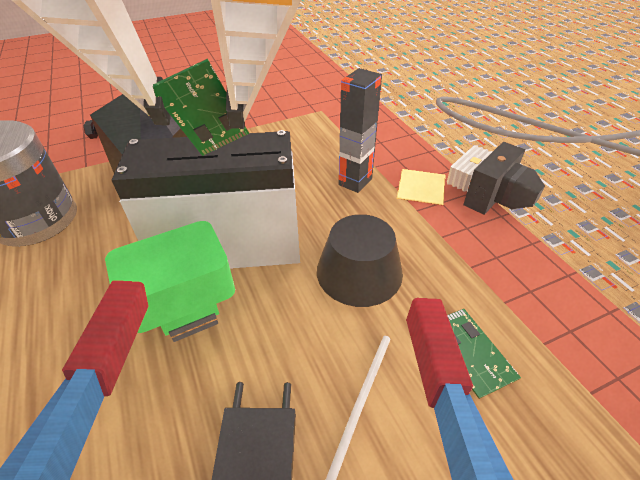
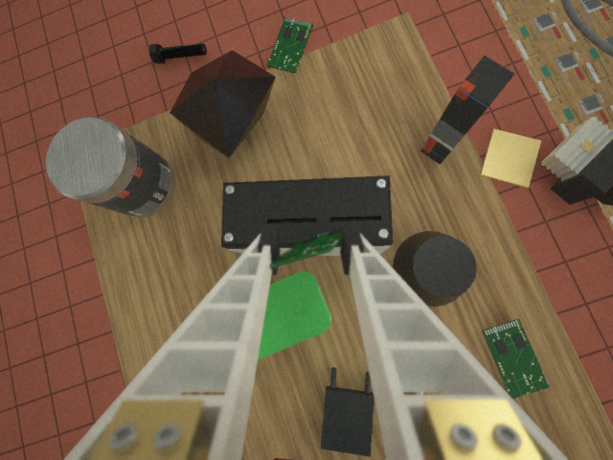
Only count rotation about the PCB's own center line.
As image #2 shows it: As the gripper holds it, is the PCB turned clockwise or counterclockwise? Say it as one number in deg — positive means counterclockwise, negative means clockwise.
20
